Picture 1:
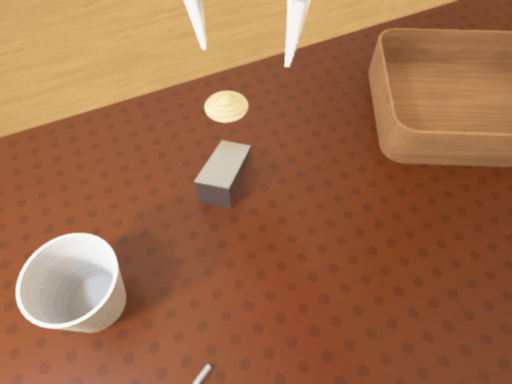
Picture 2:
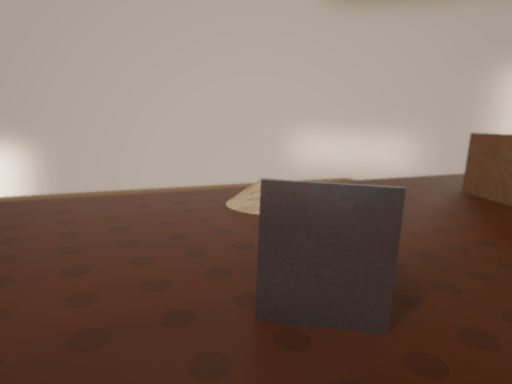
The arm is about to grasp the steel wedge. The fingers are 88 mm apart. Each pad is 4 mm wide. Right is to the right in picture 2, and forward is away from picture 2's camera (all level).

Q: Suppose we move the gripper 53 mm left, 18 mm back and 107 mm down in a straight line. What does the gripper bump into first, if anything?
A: Nothing
